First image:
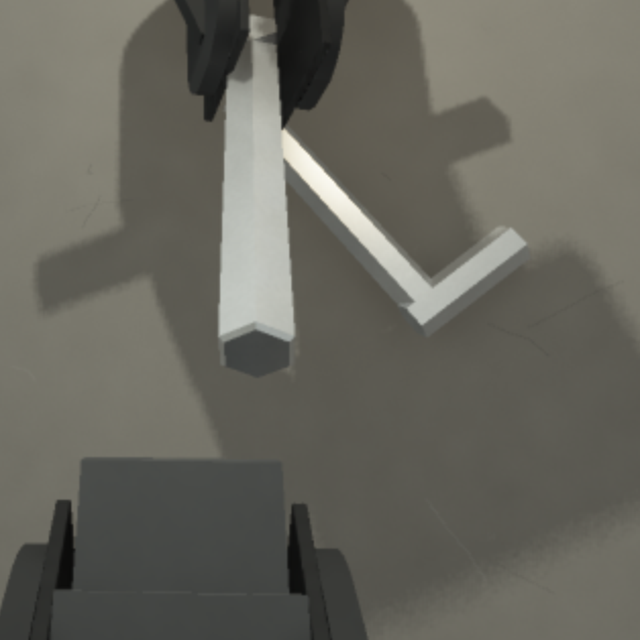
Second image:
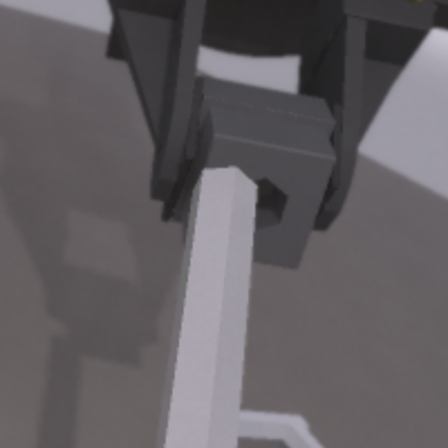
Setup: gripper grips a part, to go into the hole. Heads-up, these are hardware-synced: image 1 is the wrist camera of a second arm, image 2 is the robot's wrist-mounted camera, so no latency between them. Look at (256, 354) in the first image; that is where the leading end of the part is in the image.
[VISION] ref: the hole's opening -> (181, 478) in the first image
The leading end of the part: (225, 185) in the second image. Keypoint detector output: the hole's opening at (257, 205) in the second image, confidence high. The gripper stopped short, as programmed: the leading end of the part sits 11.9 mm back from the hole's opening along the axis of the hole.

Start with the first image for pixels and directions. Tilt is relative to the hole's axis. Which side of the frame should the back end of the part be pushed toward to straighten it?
Left
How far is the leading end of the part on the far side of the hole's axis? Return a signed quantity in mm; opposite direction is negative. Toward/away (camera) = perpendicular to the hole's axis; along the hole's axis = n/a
-7.2
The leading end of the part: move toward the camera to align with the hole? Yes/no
no
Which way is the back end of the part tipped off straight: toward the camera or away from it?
The back end is tipped away from the camera.
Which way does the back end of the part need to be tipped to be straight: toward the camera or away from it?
The back end needs to be tipped toward the camera.
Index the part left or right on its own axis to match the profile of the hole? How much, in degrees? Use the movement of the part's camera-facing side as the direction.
5° right
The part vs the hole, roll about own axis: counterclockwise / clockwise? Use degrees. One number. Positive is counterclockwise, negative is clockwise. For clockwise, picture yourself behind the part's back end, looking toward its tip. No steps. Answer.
-5
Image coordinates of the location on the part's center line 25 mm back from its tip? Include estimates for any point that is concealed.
(254, 210)
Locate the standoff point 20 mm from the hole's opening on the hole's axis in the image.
(182, 311)
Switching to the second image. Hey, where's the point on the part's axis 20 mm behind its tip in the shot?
(212, 293)
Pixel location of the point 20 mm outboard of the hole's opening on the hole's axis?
(271, 268)
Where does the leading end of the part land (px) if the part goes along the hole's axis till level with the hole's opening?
(220, 153)
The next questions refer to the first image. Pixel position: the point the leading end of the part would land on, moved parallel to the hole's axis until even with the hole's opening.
(261, 464)
